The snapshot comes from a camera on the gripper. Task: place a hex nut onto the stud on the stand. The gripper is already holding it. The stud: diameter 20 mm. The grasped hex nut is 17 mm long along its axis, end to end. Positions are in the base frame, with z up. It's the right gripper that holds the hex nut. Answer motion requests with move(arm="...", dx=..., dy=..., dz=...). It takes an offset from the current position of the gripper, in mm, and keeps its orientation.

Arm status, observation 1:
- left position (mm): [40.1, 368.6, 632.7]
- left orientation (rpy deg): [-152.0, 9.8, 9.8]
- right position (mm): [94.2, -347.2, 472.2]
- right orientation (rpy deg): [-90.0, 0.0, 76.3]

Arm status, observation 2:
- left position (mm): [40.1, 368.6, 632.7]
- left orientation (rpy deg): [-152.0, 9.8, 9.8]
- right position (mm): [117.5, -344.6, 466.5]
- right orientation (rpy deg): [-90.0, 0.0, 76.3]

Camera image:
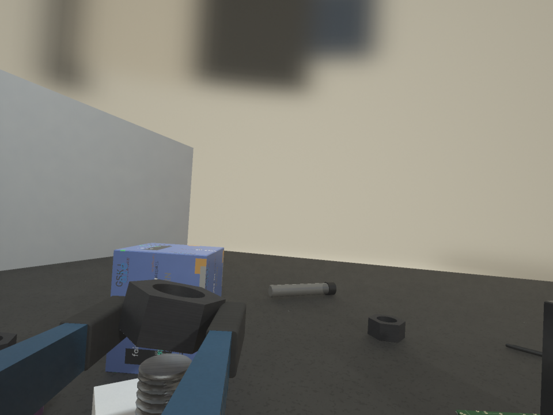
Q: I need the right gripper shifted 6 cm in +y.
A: move(arm="right", dx=0.0, dy=60.0, dz=0.0)
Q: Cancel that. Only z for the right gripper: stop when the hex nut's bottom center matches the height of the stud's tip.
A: move(arm="right", dx=0.0, dy=0.0, dz=-9.6)
